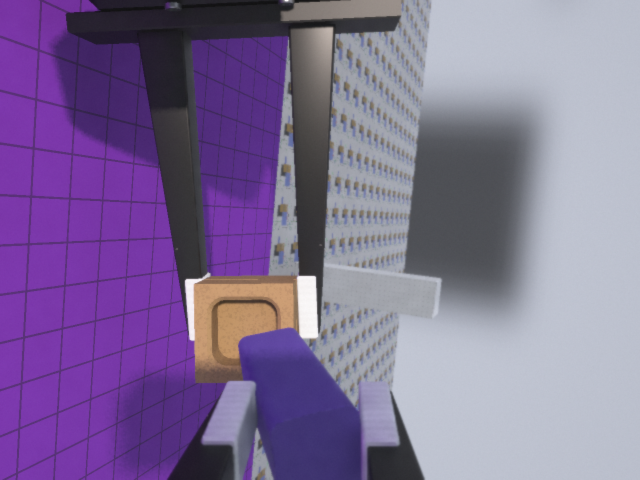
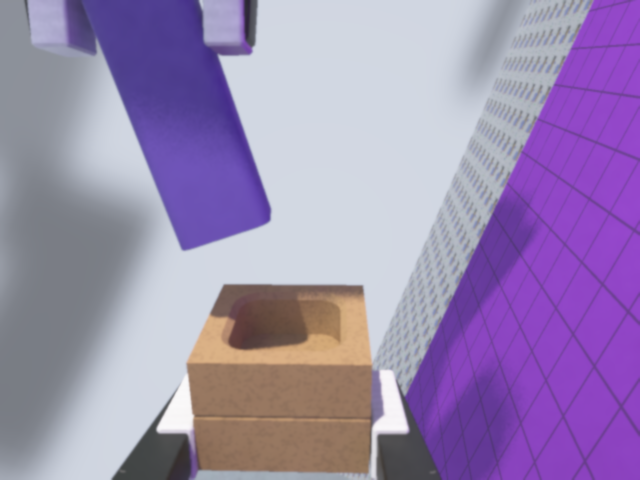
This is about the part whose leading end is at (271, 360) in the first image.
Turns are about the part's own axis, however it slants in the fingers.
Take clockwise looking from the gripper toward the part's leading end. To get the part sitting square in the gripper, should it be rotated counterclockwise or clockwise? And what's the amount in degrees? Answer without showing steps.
clockwise, 7 degrees
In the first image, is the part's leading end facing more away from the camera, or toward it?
away
